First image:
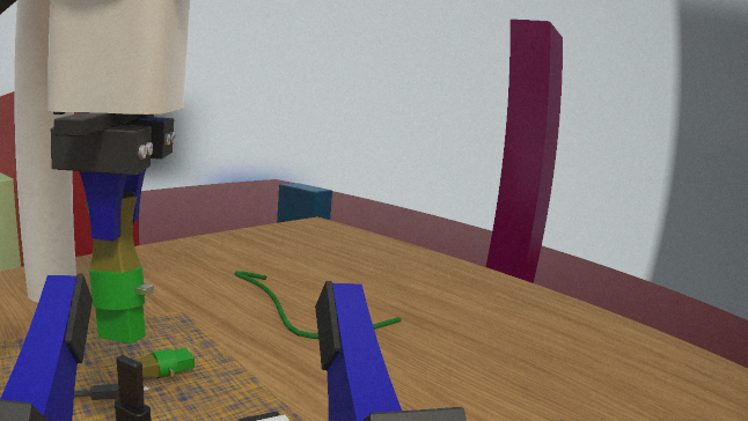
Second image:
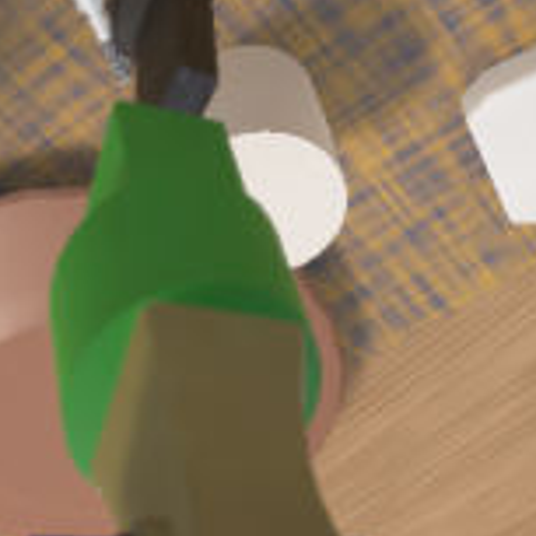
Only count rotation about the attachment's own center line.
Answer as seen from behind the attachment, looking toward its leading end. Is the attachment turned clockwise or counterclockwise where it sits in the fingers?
clockwise
